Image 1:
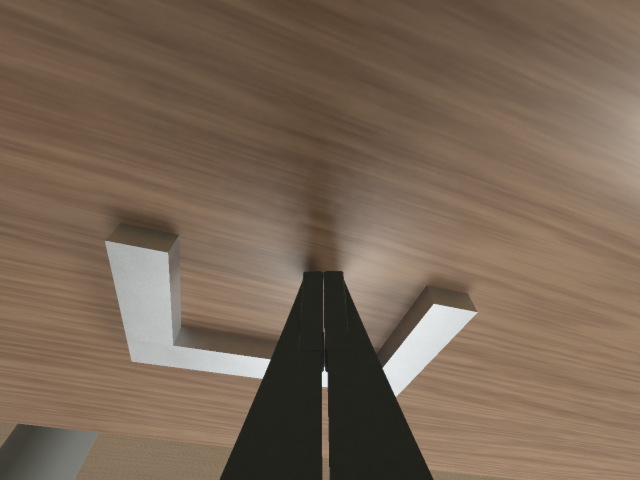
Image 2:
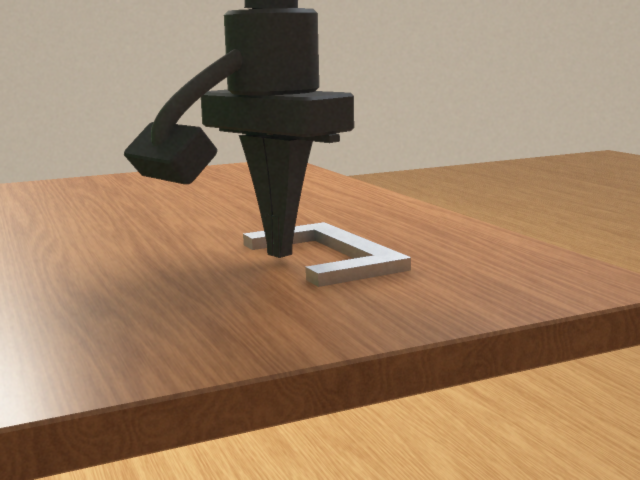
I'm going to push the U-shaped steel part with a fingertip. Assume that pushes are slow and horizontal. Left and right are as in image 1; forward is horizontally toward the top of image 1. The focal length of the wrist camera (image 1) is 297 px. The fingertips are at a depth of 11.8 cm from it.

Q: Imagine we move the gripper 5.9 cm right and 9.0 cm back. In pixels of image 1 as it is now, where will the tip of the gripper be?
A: (423, 389)

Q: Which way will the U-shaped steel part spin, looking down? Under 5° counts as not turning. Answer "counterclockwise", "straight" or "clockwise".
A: clockwise
